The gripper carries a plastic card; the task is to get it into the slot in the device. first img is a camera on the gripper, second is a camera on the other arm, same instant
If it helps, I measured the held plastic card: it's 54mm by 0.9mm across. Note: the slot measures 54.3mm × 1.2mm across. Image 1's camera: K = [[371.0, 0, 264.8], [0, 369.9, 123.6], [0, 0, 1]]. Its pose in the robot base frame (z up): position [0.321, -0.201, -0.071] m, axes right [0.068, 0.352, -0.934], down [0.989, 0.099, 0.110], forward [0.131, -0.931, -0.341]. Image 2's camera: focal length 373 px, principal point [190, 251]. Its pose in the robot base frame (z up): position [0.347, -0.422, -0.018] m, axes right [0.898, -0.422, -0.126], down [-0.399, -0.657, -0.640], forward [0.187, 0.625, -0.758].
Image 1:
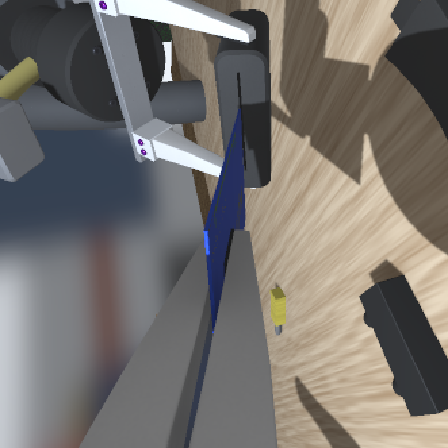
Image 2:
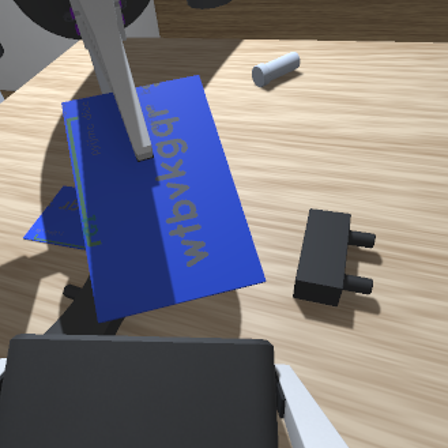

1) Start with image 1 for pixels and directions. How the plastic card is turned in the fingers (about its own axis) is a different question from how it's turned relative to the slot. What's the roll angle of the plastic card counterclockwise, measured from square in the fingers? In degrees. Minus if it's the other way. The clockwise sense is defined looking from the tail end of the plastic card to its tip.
0
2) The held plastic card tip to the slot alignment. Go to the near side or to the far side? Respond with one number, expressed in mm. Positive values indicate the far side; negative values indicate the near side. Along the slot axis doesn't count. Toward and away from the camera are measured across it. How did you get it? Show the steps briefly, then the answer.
Image 1: tip at [242, 165], slot at [242, 126]
Image 2: tip at [183, 302], slot at [137, 339]
Let g be the gap along the axis, d the offset away from image 1's camera, and s the offset to the right in image 1
s ≈ 2.1 mm
In image 1 it looks 17.8 mm out along the axis: 0.58 g + 0.81 d - 0.01 s = 17.8
In image 2 it looks 11.7 mm out along the axis: 1.0 g + 0.03 d - 0.09 s = 11.7
Solving: g = 11.5 mm, d = 13.8 mm
Answer: -13.8
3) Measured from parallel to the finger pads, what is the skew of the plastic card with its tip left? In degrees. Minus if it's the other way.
0
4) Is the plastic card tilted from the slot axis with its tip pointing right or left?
Right
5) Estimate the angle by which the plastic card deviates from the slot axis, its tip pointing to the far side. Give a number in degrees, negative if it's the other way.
15
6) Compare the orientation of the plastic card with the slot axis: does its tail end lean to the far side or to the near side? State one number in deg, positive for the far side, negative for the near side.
-15
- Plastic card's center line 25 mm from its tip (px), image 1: [237, 194]
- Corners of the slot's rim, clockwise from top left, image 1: [236, 74], [239, 74], [246, 168], [244, 169]
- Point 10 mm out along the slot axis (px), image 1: [240, 139]
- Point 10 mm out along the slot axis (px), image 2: [139, 306]
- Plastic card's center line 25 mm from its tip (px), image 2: [166, 230]
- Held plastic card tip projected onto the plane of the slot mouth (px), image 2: [182, 340]
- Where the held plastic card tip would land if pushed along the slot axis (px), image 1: [244, 149]
